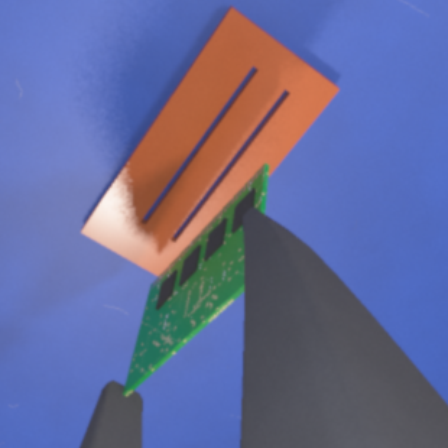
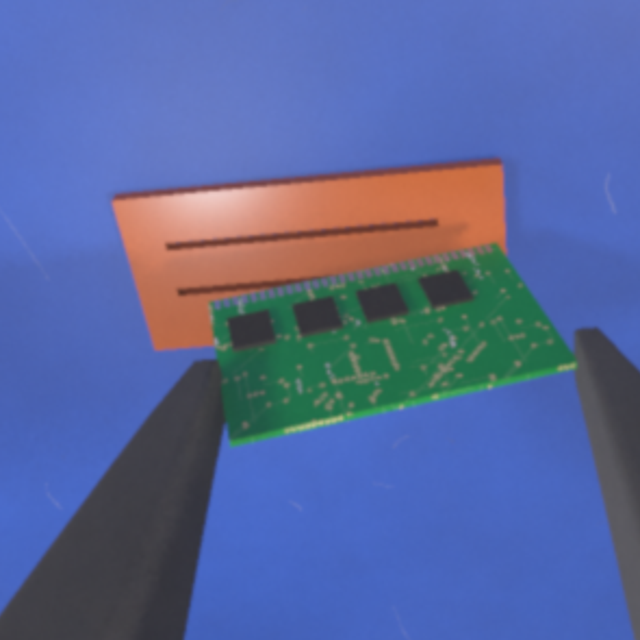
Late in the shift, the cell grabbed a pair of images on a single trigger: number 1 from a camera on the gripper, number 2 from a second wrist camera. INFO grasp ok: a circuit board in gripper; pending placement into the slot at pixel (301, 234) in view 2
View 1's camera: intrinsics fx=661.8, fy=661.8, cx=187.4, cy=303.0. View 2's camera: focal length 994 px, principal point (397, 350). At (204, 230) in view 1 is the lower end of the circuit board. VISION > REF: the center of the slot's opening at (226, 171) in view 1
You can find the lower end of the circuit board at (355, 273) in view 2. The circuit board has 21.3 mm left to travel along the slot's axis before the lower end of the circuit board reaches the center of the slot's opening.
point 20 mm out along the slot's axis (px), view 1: (229, 196)
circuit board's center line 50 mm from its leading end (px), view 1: (182, 343)
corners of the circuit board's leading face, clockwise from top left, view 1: (262, 164), (267, 167), (156, 284), (152, 282)
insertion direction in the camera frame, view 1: [0.00, -0.57, 0.82]
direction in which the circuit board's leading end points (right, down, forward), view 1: [0.14, -0.71, 0.69]
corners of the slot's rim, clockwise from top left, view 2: (167, 242), (435, 218), (436, 226), (169, 250)
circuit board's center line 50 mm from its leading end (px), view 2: (408, 404)
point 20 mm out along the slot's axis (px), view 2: (294, 276)
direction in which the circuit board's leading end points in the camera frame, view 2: [-0.23, -0.54, 0.81]
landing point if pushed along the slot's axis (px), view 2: (358, 229)
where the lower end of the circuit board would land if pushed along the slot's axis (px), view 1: (203, 202)
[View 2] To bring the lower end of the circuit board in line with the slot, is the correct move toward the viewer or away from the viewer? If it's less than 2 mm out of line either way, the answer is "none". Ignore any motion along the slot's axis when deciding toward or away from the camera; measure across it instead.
away
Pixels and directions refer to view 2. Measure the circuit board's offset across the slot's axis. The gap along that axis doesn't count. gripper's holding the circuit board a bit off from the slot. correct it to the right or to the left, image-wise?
to the left
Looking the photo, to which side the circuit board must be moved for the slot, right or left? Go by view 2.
Left
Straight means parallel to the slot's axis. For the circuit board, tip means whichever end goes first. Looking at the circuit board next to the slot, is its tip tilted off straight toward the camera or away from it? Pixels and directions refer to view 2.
Its tip is tilted off away from the camera.
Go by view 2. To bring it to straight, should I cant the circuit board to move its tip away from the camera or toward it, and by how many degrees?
Tip toward the camera, 3°
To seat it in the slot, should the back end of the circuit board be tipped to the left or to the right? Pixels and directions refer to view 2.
left
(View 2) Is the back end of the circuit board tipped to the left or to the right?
right
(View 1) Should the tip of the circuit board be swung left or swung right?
It should be swung left.
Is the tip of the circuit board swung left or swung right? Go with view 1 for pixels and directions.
It's swung right.
